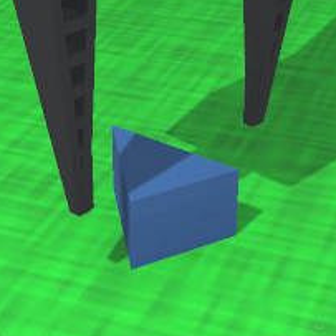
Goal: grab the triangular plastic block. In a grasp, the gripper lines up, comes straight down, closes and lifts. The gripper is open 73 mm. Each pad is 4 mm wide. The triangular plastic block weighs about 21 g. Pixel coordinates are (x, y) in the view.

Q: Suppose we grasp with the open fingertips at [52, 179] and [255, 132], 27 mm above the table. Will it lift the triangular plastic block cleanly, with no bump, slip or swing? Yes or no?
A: No
